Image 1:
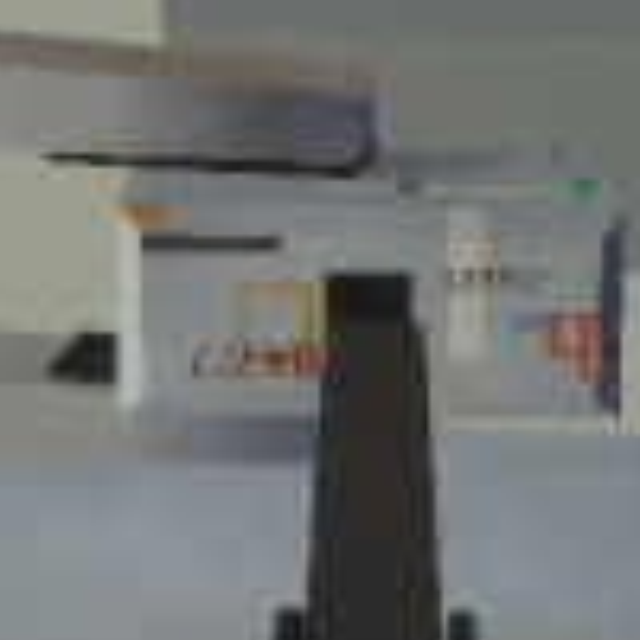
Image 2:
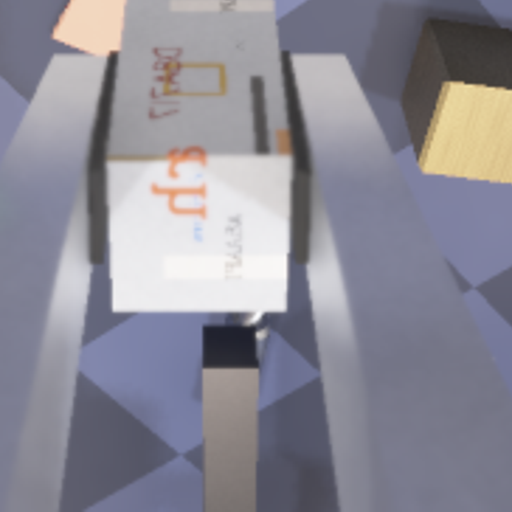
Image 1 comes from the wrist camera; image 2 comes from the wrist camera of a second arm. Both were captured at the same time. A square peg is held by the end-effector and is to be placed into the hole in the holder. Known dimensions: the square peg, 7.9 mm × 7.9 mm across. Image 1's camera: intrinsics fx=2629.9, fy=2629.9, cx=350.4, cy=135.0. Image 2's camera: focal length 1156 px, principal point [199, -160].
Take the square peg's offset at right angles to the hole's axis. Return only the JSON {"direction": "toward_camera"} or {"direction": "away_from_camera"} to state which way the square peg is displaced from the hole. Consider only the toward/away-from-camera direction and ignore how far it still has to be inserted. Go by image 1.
{"direction": "toward_camera"}
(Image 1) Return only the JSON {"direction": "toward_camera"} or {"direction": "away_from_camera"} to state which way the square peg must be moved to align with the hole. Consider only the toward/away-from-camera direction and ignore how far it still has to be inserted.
{"direction": "away_from_camera"}
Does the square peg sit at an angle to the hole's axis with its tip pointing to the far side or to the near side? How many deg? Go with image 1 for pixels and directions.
0.2° to the far side
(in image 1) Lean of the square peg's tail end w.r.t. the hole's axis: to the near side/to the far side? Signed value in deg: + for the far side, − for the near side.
-0.2
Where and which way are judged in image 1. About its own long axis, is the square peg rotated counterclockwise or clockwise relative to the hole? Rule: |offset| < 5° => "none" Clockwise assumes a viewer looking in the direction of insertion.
none
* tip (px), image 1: [373, 371]
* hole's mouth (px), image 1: [367, 316]
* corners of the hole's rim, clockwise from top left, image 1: [322, 271], [414, 273], [413, 360], [321, 359]
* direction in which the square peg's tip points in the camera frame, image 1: [0.01, -0.23, 0.97]
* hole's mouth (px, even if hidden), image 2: [201, 194]
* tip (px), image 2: [229, 346]
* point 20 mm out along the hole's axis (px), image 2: [201, 308]
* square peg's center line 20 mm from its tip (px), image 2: [229, 445]
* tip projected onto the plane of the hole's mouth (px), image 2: [232, 191]
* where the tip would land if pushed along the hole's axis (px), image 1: [375, 272]
